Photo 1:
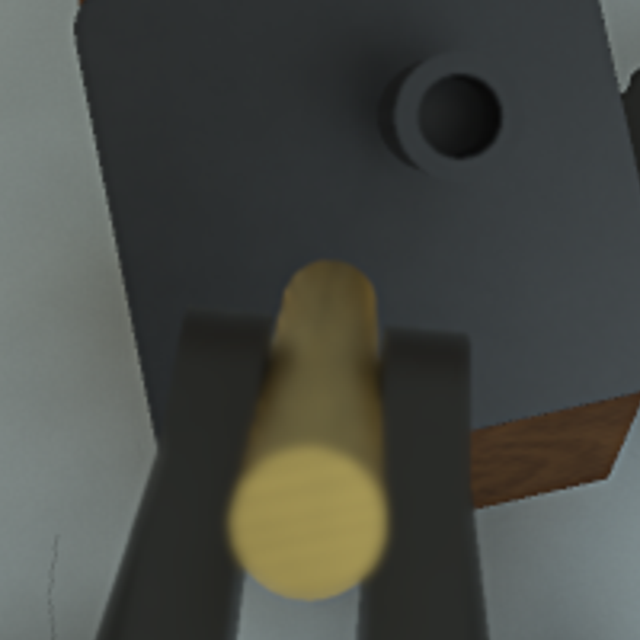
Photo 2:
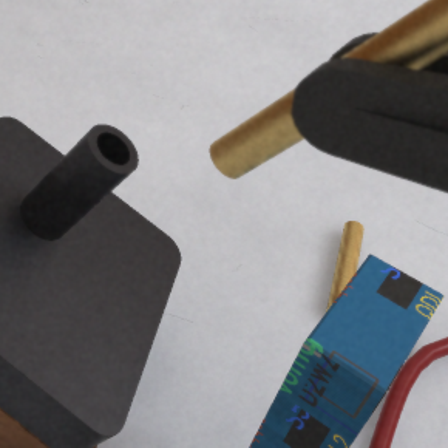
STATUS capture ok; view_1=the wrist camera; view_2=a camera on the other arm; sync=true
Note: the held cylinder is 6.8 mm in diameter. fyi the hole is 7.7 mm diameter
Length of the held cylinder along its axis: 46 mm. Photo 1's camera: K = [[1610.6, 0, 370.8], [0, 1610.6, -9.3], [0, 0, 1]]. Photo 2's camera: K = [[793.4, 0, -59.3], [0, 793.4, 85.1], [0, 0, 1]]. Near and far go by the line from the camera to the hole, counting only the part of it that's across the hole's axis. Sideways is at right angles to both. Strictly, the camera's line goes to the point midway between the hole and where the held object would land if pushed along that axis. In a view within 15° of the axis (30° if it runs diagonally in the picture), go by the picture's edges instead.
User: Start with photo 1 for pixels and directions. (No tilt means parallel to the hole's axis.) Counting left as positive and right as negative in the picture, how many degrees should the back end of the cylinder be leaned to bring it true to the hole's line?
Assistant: -3°
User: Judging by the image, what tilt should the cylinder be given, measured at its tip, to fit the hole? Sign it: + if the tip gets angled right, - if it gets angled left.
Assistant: -3°
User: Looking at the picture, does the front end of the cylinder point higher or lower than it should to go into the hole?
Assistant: higher
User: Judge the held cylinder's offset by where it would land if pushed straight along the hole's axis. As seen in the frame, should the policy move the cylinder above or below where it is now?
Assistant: Above
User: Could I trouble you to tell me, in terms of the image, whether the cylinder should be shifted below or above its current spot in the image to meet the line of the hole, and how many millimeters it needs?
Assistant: Above, 13.8 mm
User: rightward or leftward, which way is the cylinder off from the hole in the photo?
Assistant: leftward
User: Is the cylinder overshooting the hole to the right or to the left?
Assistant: left
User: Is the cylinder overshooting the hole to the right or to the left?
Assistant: left
